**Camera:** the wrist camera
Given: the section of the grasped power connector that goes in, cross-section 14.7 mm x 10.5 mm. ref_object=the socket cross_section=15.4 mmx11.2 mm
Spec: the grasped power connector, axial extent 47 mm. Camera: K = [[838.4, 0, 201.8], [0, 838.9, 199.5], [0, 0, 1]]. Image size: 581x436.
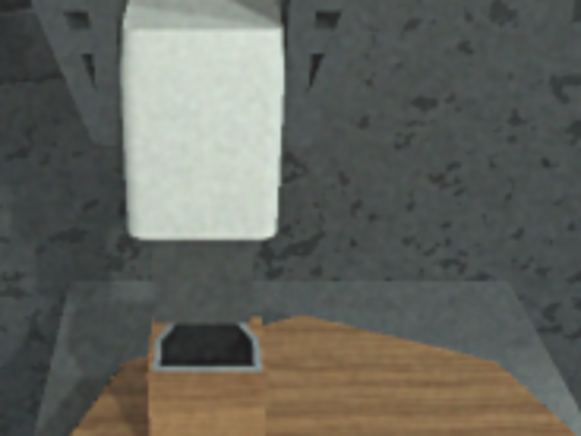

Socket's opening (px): [207, 344]
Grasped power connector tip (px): [202, 304]
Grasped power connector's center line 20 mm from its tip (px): [202, 193]
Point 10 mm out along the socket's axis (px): [207, 296]
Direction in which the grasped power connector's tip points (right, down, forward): [0.00, 0.87, 0.49]
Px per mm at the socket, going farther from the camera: 3.8
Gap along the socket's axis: 10.5 mm
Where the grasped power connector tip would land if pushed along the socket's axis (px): [202, 356]
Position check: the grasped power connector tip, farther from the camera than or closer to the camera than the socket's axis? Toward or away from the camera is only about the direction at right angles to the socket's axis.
Closer
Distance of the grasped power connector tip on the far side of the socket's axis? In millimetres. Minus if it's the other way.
-3.0
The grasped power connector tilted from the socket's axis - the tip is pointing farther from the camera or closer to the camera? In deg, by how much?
0°
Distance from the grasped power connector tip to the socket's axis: 3.1 mm
